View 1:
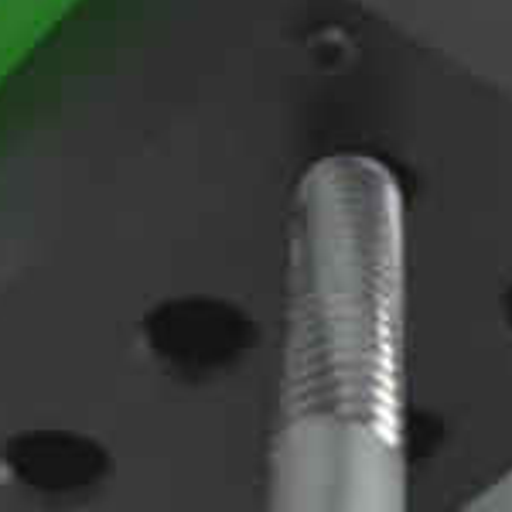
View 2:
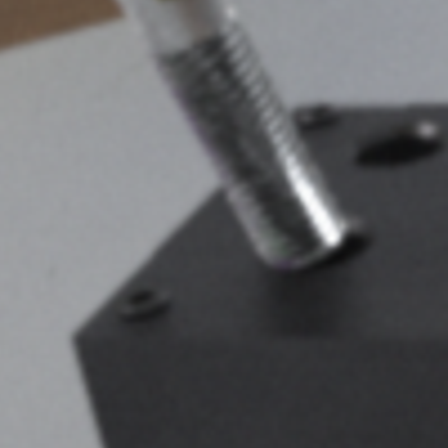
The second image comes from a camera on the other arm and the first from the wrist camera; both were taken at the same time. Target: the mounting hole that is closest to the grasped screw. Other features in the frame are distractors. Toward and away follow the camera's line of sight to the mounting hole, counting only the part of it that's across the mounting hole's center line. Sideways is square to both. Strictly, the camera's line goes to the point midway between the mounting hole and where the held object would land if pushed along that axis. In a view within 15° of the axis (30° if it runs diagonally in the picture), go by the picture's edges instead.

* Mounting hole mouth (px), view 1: (358, 198)
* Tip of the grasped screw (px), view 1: (349, 198)
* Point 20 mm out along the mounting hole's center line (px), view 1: (365, 406)
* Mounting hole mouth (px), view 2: (317, 244)
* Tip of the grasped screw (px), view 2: (305, 241)
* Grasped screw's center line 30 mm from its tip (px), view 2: (191, 31)
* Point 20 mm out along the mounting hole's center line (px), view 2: (285, 90)
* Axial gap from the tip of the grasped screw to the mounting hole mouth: 1.2 mm
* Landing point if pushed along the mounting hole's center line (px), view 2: (307, 250)
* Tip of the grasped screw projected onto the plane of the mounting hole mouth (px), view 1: (349, 187)
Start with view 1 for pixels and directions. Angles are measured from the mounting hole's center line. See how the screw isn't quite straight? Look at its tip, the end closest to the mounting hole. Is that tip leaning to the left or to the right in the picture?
Right
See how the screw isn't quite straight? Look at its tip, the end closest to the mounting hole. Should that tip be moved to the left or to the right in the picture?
Left
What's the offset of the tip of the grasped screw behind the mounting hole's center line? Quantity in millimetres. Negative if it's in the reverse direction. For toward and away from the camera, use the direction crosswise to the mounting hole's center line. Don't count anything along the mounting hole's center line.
-1.5
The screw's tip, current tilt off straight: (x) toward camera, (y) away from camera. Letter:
y
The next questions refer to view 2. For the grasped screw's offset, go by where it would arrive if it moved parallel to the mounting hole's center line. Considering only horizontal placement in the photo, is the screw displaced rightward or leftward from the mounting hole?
It's displaced leftward.
